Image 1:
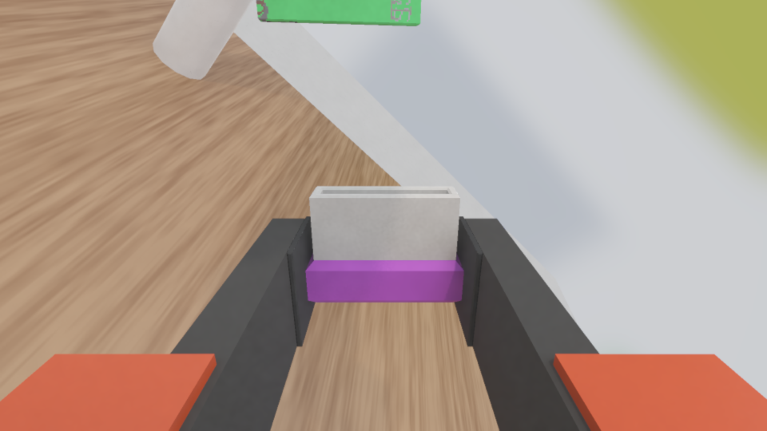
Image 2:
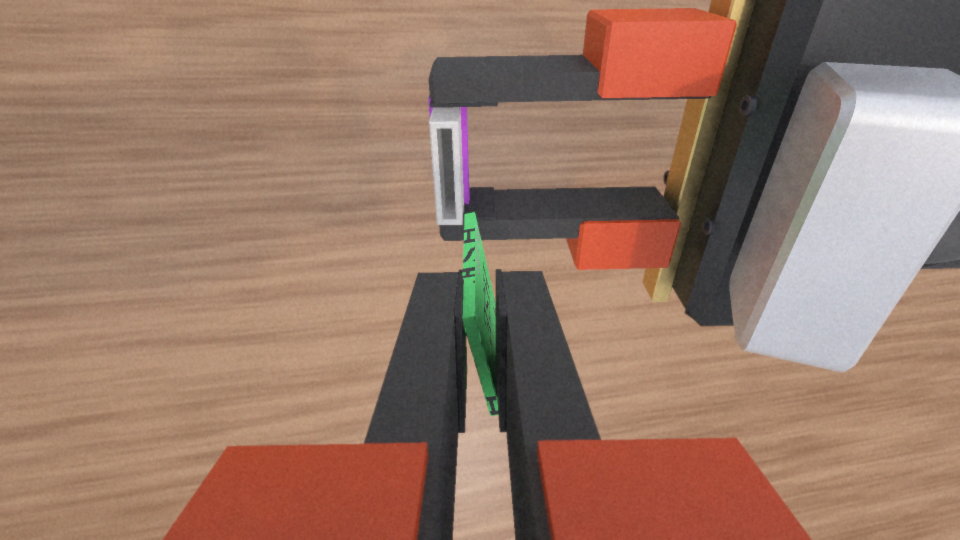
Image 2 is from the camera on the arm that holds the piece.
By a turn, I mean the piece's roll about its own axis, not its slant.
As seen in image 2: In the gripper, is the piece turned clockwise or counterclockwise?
Counterclockwise
